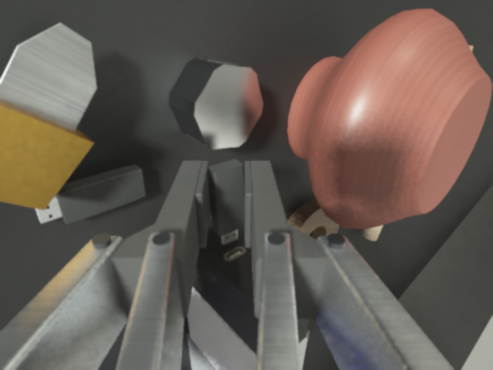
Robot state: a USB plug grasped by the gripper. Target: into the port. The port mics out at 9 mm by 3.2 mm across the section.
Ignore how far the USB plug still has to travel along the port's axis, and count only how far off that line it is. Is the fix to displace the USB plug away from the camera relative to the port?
No
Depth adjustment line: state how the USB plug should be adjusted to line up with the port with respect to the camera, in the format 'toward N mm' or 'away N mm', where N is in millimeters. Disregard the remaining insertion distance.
toward 2.7 mm
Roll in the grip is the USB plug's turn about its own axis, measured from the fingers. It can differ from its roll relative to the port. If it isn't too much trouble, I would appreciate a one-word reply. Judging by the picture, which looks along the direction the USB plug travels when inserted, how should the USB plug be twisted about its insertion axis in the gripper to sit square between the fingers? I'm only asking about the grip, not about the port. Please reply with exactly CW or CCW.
CW
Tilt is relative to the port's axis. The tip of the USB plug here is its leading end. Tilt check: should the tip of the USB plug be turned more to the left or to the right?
left
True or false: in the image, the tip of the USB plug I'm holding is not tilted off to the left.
True
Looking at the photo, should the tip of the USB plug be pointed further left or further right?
It should be pointed further left.
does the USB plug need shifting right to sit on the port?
yes
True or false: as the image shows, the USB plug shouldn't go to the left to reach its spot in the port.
True
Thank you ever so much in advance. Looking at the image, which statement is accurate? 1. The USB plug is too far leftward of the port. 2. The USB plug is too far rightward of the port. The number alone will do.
1
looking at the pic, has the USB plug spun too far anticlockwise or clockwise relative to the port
clockwise
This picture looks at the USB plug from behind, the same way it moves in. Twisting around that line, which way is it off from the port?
Clockwise.
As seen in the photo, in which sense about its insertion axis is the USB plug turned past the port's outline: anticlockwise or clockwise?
clockwise
